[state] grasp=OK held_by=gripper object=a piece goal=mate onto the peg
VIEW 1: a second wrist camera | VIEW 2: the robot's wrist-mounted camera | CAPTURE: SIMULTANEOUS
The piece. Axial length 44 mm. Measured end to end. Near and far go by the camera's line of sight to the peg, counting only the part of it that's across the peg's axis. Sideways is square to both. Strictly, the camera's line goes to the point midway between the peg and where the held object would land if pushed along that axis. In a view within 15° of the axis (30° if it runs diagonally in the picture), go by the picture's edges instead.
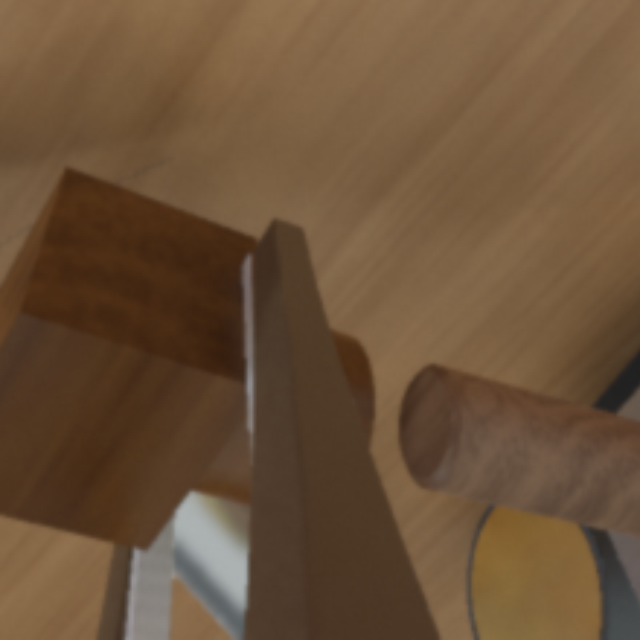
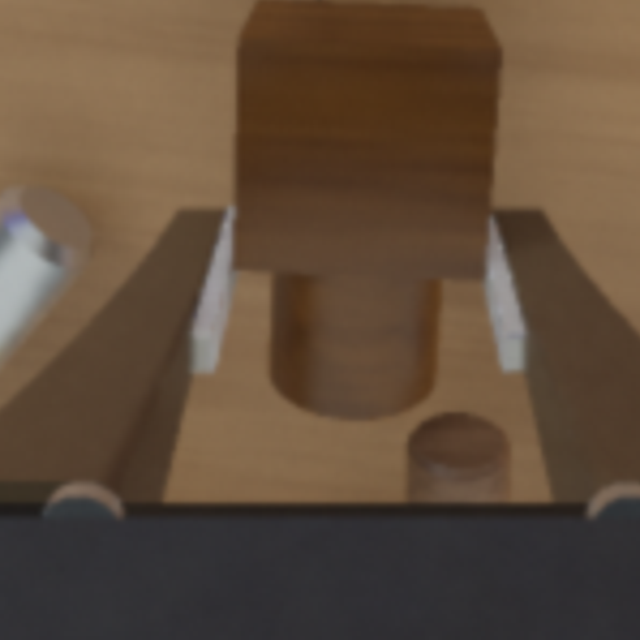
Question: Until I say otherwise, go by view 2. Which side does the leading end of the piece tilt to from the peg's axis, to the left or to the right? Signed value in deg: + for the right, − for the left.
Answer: -2.6
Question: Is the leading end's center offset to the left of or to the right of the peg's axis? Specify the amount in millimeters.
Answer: 12.8 mm left
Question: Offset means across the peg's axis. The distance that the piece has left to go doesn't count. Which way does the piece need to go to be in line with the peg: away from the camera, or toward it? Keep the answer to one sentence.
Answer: It needs to go toward the camera.
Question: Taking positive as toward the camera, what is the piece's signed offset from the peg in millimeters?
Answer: -6.7 mm
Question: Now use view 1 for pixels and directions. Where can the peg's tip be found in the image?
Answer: (423, 422)
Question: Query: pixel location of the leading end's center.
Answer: (331, 423)
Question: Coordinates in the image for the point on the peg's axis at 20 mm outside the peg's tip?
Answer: (267, 382)
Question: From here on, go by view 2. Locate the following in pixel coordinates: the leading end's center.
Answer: (352, 372)
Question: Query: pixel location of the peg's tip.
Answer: (459, 439)
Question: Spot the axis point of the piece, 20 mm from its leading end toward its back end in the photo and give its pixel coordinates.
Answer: (360, 219)
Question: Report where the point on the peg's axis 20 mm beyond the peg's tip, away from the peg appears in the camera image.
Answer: (462, 282)
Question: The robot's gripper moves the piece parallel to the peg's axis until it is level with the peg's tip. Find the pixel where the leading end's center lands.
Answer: (352, 402)
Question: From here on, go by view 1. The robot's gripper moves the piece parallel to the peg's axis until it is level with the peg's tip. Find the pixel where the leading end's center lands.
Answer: (359, 430)
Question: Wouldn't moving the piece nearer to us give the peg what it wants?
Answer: Yes
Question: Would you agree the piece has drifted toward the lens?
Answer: No
